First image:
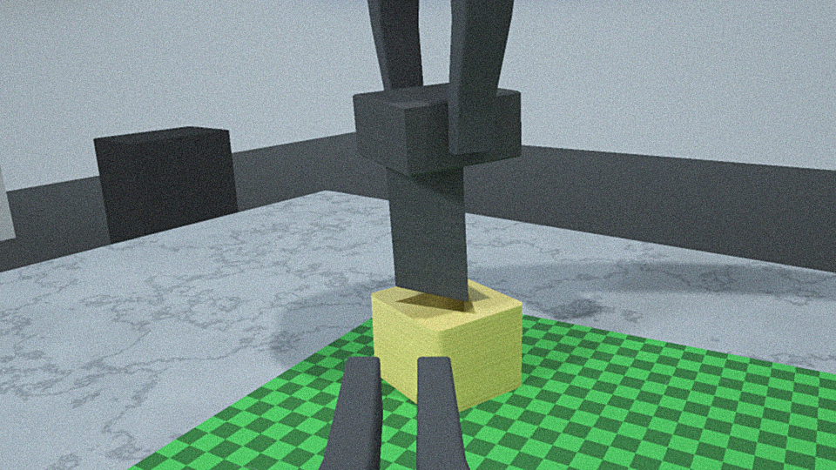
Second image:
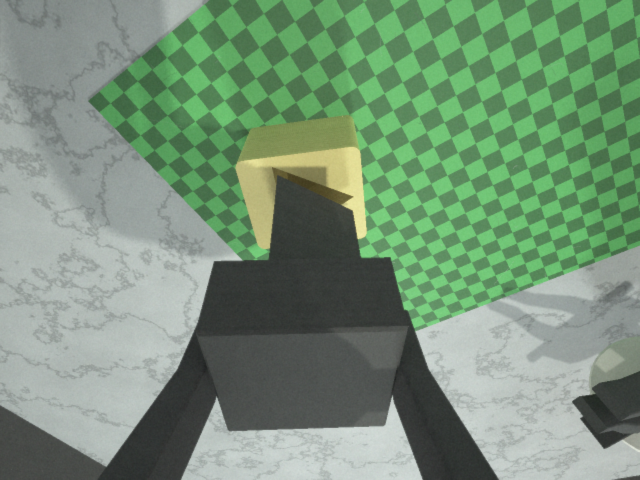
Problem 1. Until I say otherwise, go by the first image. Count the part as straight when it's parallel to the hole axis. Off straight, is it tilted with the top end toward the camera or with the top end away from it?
Top toward

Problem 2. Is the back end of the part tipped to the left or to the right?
left

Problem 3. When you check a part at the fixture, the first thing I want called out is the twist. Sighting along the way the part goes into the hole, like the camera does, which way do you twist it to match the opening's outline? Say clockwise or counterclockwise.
counterclockwise
